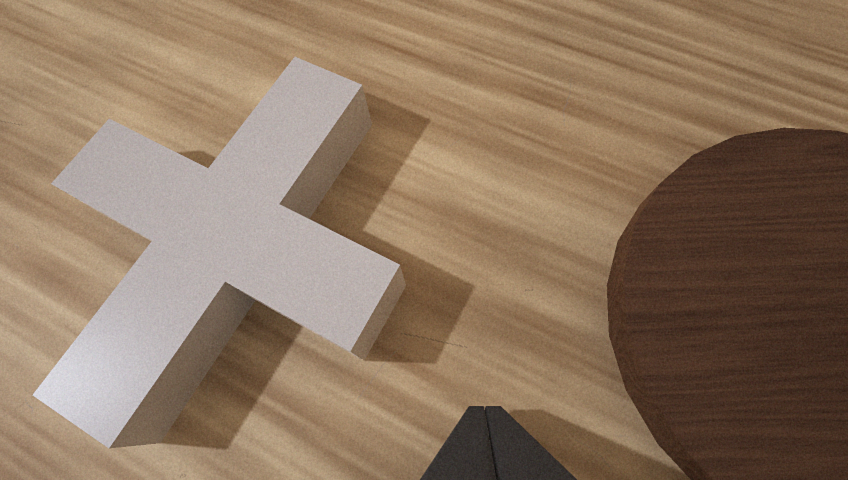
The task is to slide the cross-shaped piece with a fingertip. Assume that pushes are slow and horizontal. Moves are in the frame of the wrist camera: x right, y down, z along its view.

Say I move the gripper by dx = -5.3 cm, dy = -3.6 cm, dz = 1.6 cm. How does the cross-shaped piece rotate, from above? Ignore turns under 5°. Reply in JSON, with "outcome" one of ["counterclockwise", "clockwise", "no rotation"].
{"outcome": "no rotation"}

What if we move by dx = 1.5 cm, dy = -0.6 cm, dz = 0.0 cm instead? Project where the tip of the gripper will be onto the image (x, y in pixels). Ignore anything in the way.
(541, 411)
